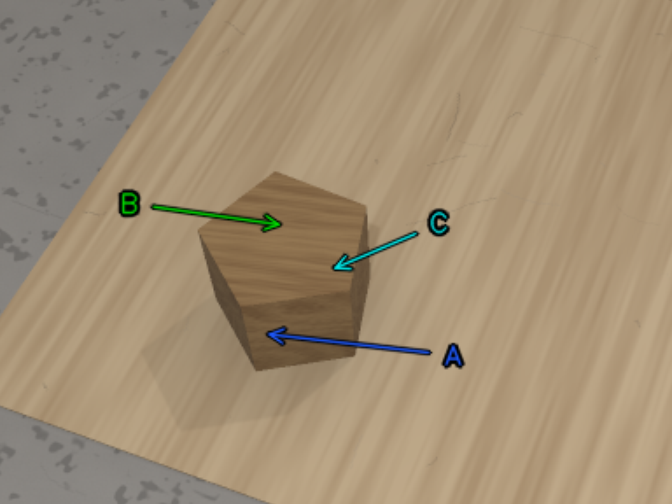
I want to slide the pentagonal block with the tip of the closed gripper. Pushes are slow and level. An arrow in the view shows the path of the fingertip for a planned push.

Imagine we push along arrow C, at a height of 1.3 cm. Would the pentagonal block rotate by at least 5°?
No
